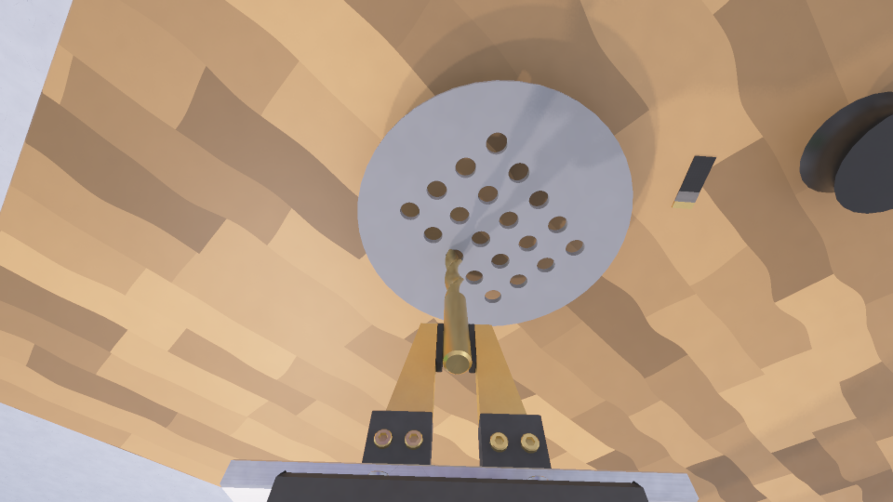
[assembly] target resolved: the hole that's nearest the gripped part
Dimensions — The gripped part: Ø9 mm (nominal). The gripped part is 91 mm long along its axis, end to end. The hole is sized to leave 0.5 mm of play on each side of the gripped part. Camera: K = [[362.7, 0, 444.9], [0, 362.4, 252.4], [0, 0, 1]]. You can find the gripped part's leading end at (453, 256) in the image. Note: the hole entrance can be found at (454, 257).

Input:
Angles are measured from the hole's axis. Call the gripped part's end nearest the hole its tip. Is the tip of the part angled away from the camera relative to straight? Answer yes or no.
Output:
yes
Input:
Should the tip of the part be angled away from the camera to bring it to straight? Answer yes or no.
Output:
no
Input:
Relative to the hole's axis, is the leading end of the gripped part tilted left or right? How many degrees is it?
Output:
Left, 1 deg
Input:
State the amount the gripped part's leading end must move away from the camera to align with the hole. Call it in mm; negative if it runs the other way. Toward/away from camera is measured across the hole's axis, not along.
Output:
1.4
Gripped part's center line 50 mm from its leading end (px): (455, 300)
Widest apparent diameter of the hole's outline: 18 px
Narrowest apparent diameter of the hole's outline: 15 px
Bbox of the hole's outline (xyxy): [445, 249, 463, 264]
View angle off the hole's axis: 34 deg
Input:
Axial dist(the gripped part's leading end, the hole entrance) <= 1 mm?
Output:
Yes
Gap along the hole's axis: 0.9 mm
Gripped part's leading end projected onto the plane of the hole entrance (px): (453, 255)
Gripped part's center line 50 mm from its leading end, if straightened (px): (453, 320)
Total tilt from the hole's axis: 12 deg
